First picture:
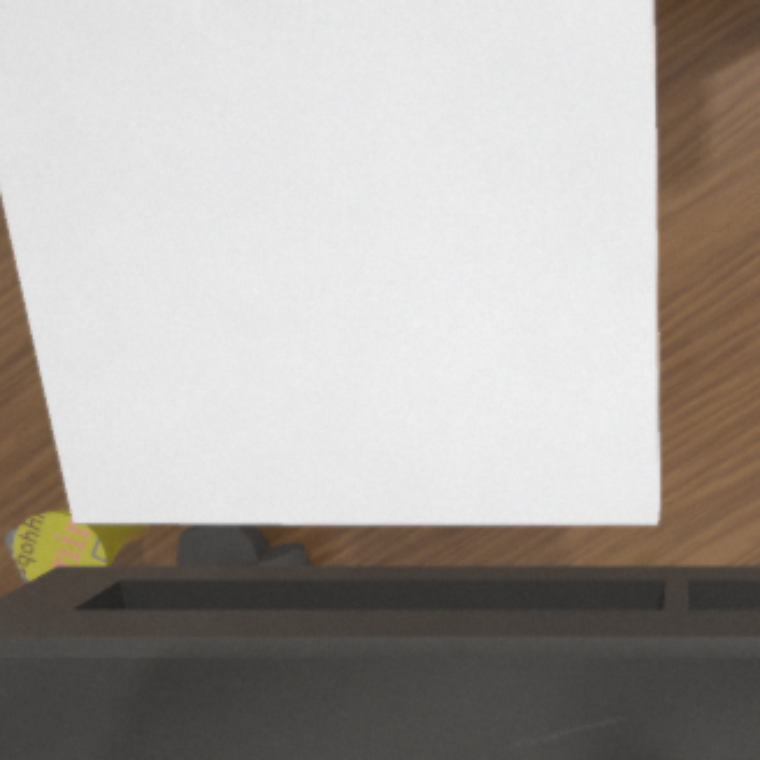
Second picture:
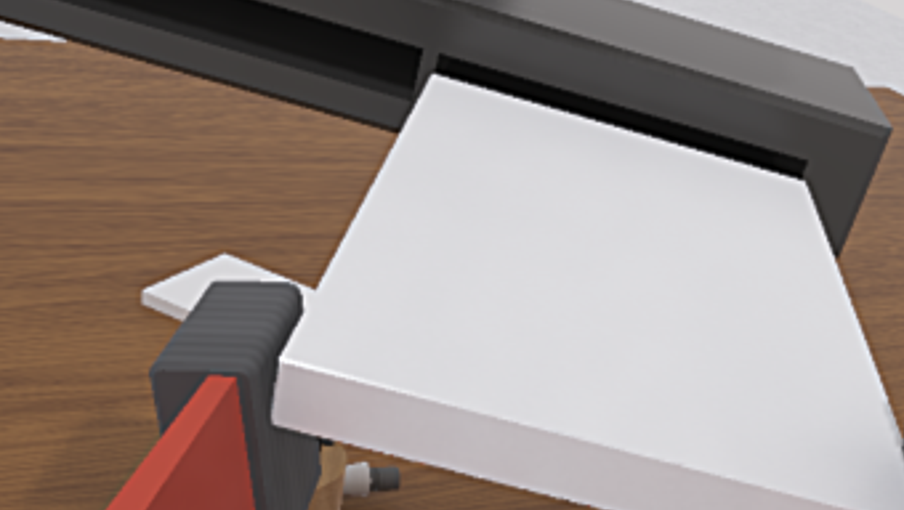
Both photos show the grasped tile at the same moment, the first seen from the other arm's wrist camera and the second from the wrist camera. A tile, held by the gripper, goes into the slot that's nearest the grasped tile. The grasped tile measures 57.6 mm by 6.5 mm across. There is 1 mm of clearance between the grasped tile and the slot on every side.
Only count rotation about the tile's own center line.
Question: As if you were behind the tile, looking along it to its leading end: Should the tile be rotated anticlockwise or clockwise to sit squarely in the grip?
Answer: anticlockwise
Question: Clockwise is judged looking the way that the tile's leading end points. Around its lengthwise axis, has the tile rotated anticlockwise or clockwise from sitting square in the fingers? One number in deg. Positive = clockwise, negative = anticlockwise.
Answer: 15
